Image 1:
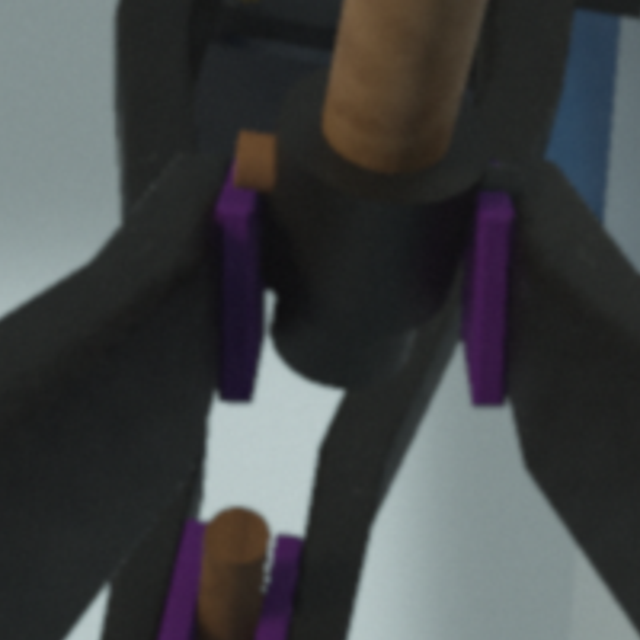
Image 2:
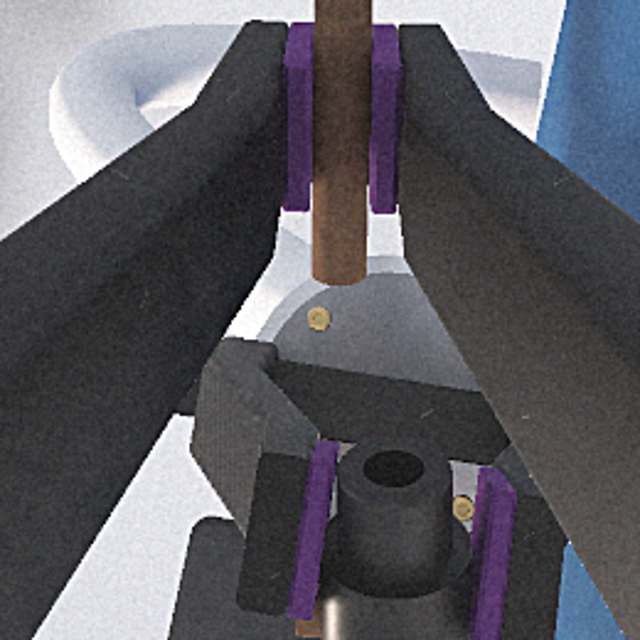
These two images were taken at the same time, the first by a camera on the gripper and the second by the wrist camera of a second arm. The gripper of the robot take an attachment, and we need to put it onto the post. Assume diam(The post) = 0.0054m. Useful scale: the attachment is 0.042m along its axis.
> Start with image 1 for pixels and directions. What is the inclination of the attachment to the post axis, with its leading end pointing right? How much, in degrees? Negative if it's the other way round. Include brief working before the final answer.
Leading end at (339, 337)
30 mm back along its center line: (408, 31)
If it were straight, that would be at (388, 33)
The difference has a component of 19.0 px right
At about 15.4 px/mm, that's 19.0 / 15.4 = 1.2 mm
Its rear end leans asin(1.2 / 30) = 2° that way, so its leading end points left
=> -2
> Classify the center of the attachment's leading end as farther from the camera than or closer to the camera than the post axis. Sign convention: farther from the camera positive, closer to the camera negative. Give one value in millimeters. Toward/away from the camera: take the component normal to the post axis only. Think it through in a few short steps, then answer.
Image 1: leading end at (339, 337), post at (238, 534)
Image 2: leading end at (393, 468), post at (338, 273)
Let g be the gap along the axis, d the offset away from image 1's camera, and s the offset to the right in image 1
s ≈ 5.9 mm
In image 1 it looks 15.5 mm out along the axis: 0.55 g + 0.83 d - 0.04 s = 15.5
In image 2 it looks 18.2 mm out along the axis: 0.89 g + 0.45 d + 0.02 s = 18.2
Solving: g = 16.1 mm, d = 8.3 mm
=> 8.3
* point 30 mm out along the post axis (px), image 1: (265, 282)
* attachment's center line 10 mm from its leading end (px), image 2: (395, 558)
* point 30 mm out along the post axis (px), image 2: (334, 531)
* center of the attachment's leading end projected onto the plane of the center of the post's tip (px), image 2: (398, 316)
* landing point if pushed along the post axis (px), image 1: (319, 461)
